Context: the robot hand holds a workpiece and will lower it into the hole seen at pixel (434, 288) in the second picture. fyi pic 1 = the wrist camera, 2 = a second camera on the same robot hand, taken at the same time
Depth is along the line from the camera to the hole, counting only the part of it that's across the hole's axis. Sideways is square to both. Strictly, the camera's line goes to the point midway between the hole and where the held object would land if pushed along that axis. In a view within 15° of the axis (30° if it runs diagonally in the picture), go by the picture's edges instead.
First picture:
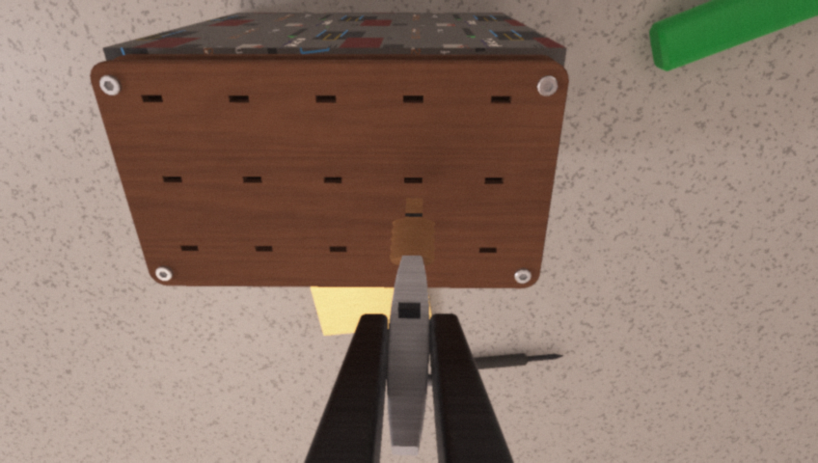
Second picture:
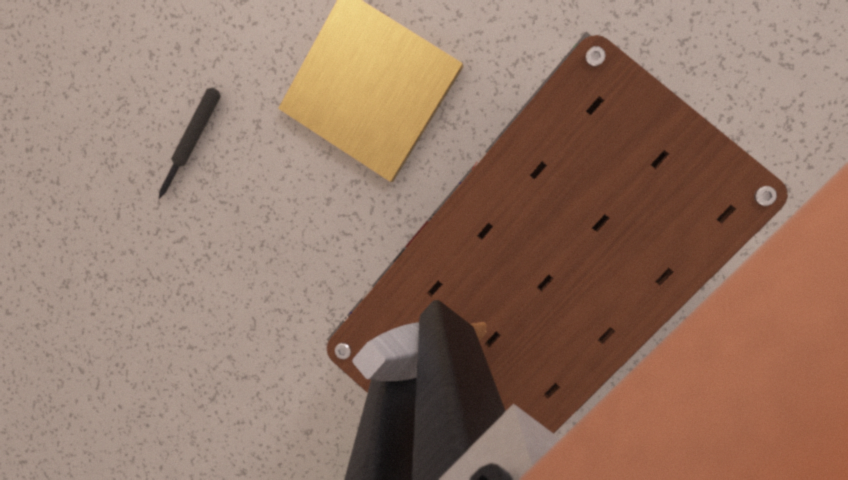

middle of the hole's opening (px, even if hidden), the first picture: (413, 249)
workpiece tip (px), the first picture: (414, 199)
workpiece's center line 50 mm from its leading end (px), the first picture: (408, 369)
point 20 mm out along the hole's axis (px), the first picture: (412, 289)
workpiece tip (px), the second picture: (480, 336)
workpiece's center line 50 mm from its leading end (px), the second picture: (408, 351)
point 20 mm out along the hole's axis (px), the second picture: (422, 304)
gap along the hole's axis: 4.2 mm
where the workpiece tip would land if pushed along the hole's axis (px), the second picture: (481, 331)
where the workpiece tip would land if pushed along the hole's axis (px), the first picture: (414, 193)
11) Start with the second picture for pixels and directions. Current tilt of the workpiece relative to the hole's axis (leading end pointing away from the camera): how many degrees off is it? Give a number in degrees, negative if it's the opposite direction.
7
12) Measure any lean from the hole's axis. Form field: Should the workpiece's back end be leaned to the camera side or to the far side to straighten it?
The back end should be leaned 7° to the far side.
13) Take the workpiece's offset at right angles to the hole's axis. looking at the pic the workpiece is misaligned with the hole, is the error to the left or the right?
to the right
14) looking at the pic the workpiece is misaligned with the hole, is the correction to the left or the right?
to the left
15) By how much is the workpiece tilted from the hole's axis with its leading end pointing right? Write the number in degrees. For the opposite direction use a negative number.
16
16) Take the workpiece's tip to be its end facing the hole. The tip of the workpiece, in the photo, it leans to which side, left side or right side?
right
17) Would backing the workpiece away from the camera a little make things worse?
Yes
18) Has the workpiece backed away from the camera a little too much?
Yes
